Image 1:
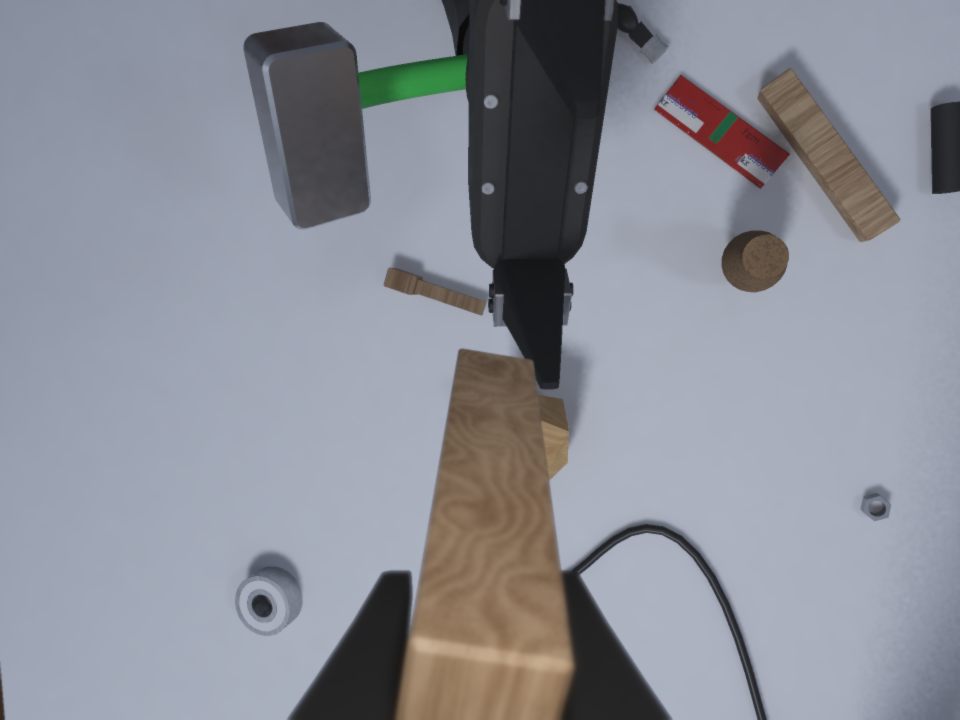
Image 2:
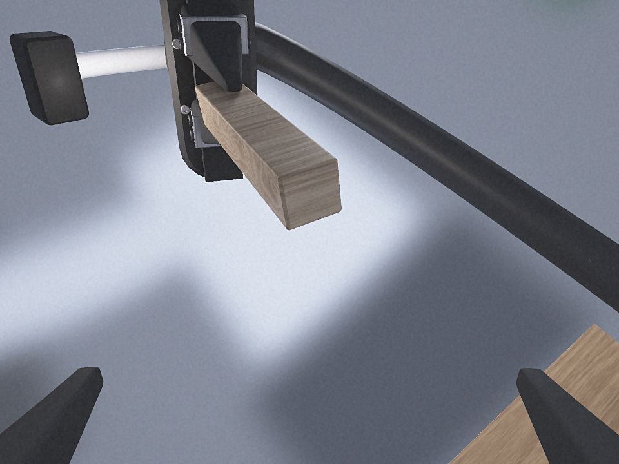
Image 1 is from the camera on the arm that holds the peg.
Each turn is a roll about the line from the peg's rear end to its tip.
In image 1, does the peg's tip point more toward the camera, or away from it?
Away

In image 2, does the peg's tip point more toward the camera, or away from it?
Toward

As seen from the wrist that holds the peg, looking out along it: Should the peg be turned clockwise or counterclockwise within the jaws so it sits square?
Counterclockwise
